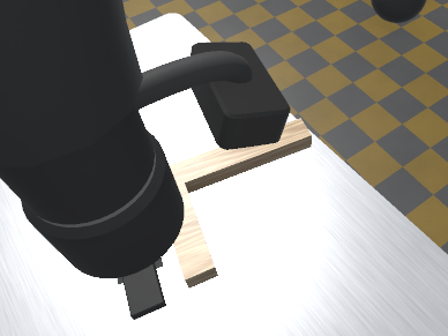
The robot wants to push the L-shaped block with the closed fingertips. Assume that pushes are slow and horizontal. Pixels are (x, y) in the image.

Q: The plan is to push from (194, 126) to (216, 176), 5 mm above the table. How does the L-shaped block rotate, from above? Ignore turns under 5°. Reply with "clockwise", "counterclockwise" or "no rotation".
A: no rotation

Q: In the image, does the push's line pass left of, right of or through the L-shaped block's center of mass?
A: Through it

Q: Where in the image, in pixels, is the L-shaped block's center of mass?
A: (218, 183)

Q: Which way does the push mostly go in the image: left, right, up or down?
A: down
